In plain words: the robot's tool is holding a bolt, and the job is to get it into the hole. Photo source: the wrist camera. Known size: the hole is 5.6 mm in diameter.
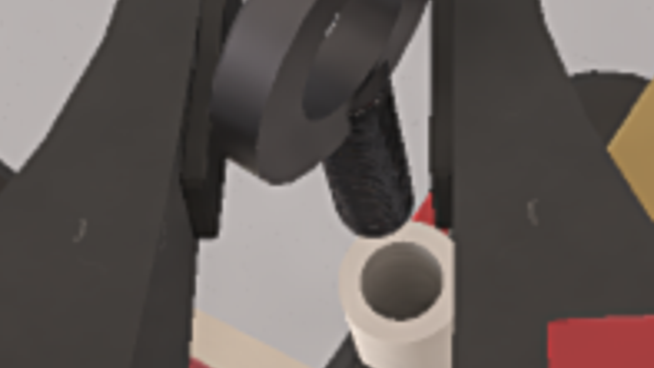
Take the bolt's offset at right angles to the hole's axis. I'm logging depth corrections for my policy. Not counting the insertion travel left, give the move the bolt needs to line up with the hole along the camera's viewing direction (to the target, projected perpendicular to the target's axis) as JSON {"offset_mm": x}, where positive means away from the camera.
{"offset_mm": -2.0}
